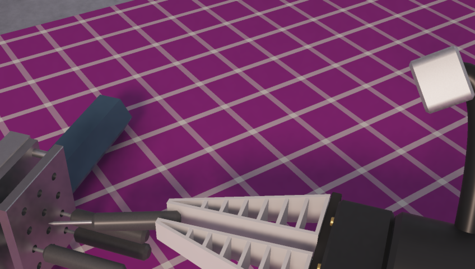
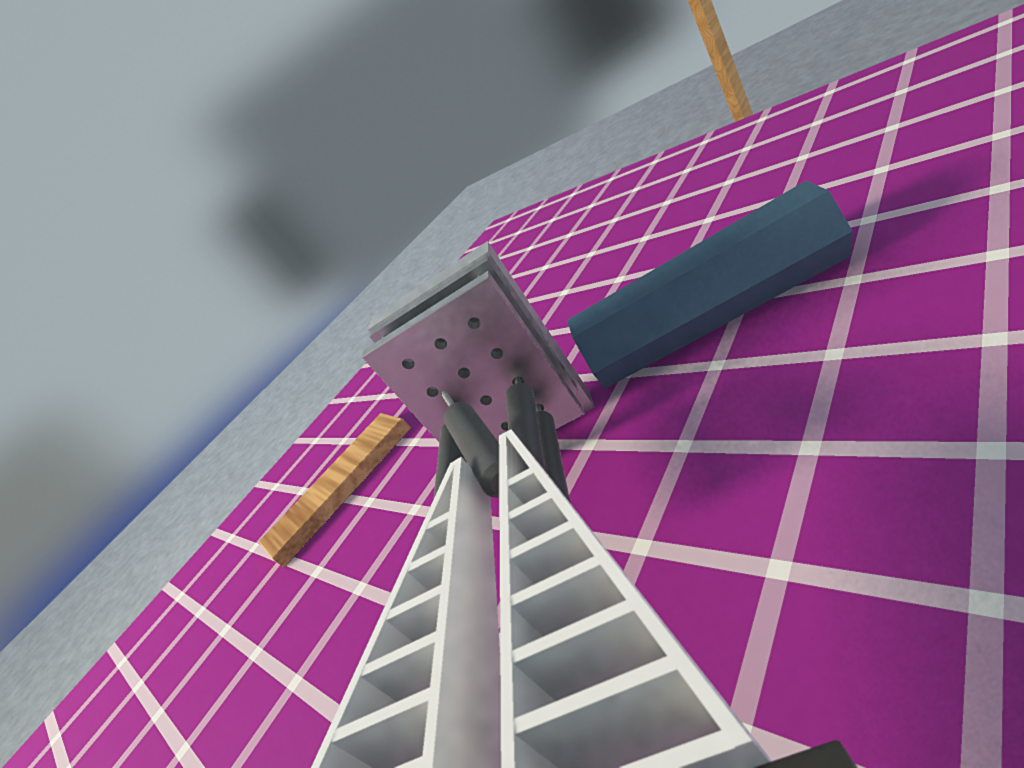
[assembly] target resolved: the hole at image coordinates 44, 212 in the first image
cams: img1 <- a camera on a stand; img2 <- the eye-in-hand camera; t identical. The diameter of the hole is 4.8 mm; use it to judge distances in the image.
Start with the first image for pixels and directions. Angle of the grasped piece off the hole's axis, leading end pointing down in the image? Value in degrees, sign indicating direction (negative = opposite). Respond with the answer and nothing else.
16
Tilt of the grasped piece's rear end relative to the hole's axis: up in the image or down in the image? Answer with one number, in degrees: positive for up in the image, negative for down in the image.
16
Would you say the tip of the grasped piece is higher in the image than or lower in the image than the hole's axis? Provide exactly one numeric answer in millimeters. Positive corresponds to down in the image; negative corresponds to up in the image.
5.4
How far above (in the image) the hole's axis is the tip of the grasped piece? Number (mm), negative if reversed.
-5.4
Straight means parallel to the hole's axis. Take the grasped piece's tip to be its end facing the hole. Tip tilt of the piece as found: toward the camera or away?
As found, the tip is tilted 11° toward the camera.
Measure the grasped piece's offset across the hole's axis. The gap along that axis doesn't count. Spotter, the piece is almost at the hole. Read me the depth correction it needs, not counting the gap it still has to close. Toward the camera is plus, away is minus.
-6.5 mm
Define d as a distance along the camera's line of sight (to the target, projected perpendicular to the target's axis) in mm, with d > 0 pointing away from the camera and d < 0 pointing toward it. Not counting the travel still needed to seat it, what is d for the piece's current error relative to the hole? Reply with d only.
-6.5
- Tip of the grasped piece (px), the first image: (48, 223)
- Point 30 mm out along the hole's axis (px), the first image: (90, 224)
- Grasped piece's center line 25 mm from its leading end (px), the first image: (92, 222)
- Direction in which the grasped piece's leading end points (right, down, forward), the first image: [-1.00, 0.03, -0.02]
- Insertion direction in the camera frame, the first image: [-0.95, -0.21, 0.23]
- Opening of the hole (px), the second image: (464, 373)
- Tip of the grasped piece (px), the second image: (442, 391)
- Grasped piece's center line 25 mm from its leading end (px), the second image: (458, 414)
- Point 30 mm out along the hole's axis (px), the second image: (462, 416)
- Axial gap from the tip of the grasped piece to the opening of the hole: 8.4 mm
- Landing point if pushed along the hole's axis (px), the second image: (444, 380)
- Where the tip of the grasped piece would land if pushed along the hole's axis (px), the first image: (35, 219)
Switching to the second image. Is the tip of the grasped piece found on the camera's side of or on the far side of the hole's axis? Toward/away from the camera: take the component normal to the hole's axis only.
Far side
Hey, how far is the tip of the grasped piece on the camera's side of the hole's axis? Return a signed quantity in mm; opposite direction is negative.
-3.9
